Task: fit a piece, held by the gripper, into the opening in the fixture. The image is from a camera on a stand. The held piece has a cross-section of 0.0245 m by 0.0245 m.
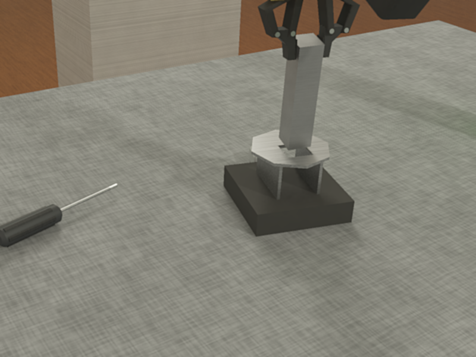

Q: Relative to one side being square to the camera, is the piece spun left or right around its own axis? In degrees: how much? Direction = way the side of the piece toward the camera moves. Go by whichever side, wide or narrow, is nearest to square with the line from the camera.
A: 28° right
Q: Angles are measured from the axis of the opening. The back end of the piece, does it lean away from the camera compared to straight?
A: No
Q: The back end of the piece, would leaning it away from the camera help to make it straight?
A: Yes
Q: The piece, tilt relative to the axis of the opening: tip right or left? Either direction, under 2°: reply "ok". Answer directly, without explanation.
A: ok
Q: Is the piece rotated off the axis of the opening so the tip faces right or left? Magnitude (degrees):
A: 1° left
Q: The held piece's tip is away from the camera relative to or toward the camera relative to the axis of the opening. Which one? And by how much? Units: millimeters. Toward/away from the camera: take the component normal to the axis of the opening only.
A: Unclear from this view: somewhere between 7 mm away and 18 mm away. A closer look or another angle would help.
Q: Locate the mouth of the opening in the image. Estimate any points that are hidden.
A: (295, 150)
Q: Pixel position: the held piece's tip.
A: (294, 142)
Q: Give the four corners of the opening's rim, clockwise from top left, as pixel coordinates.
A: (278, 145), (302, 143), (312, 154), (288, 157)
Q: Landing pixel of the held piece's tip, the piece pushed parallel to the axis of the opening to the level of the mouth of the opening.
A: (294, 145)
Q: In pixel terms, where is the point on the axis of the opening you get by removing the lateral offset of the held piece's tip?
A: (295, 146)
